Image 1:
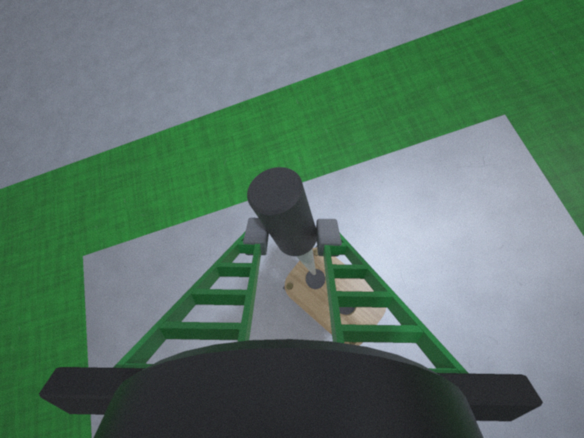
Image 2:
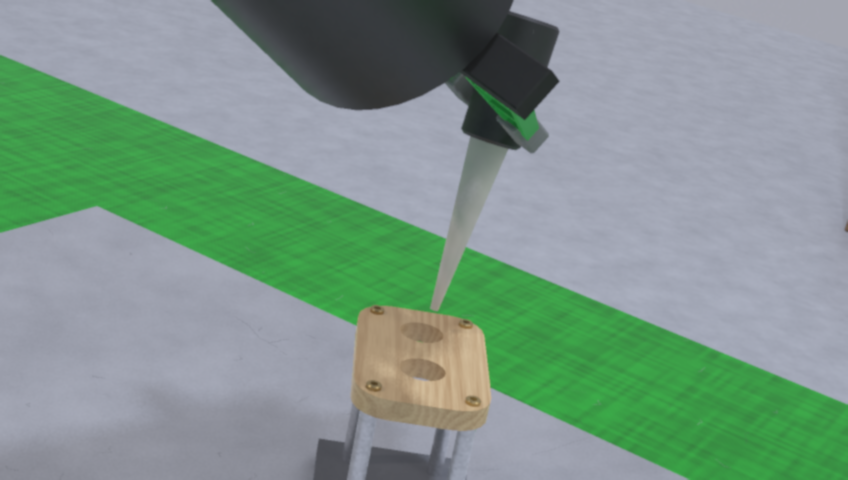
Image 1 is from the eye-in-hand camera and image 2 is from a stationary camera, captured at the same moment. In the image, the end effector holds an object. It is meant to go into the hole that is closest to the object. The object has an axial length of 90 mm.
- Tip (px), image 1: (314, 273)
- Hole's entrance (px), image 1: (314, 278)
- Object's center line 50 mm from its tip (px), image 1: (298, 239)
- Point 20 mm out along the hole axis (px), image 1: (312, 277)
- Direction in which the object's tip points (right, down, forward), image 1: [0.21, 0.48, 0.85]
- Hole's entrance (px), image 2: (421, 332)
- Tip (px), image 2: (434, 309)
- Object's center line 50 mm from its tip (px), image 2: (486, 150)
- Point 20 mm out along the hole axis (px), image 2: (434, 271)
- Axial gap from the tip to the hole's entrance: 7.1 mm
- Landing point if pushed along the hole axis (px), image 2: (429, 330)
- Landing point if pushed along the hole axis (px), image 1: (314, 273)
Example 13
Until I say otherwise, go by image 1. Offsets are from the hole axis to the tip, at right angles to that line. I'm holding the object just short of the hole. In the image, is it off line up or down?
up
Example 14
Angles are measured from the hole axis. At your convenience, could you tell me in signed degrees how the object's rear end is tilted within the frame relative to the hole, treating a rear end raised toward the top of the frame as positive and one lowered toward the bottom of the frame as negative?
+14°
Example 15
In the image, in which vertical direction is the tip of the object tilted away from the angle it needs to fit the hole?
Down
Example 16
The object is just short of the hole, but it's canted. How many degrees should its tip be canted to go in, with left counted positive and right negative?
+4°
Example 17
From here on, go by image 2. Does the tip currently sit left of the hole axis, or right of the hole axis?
Right
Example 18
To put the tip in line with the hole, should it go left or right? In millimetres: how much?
Left, 2.2 mm
